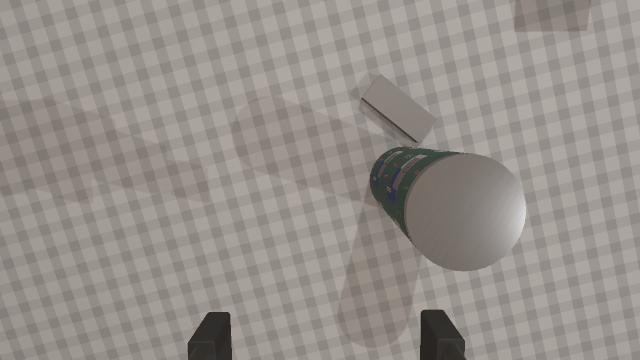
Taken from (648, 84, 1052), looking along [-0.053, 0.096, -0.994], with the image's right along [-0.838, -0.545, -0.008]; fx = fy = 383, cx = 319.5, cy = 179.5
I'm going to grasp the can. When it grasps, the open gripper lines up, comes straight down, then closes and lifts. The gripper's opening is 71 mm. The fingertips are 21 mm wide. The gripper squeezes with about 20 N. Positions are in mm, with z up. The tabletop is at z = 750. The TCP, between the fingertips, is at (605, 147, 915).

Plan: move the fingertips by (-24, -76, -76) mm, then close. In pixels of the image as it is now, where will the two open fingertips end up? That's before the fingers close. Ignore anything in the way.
(371, 184) and (498, 182)

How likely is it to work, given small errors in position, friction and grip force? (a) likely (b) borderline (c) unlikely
a

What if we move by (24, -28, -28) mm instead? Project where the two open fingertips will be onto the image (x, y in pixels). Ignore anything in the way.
(233, 229) and (395, 227)

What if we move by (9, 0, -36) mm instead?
(233, 291) and (385, 289)

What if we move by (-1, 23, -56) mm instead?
(234, 320) and (368, 319)
